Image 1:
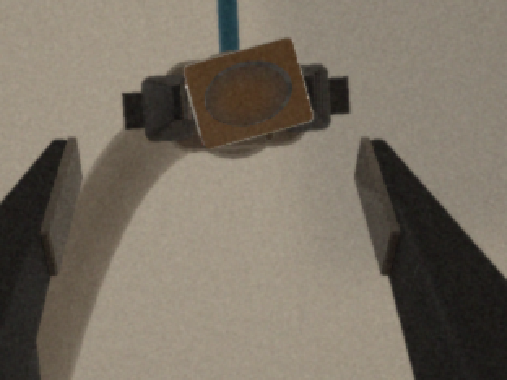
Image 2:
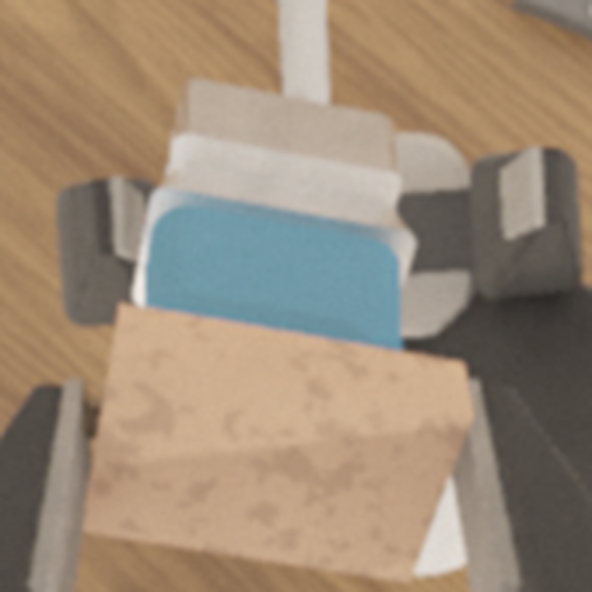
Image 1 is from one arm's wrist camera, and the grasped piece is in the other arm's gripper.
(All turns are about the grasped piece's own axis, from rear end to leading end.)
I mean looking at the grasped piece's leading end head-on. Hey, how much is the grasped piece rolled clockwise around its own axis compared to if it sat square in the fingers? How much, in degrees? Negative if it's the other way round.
-11

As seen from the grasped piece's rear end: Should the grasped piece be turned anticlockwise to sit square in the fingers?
yes

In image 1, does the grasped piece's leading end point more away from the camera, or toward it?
toward
